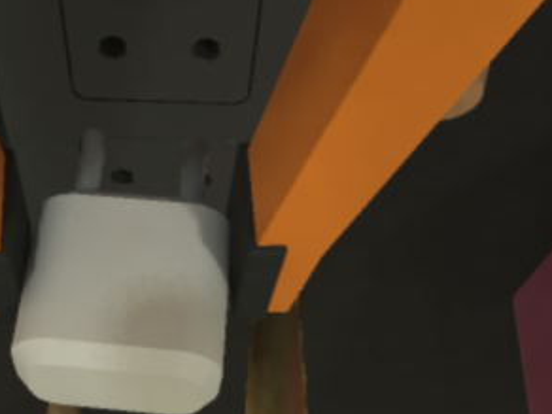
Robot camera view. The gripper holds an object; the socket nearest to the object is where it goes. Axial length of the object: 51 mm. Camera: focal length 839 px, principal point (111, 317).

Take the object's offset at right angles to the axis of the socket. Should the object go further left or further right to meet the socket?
right

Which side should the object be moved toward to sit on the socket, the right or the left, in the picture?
right

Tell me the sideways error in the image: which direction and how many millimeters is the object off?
Left, 1 mm

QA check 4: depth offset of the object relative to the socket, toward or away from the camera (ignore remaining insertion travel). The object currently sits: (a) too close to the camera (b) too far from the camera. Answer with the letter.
a

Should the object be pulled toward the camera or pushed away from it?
pushed
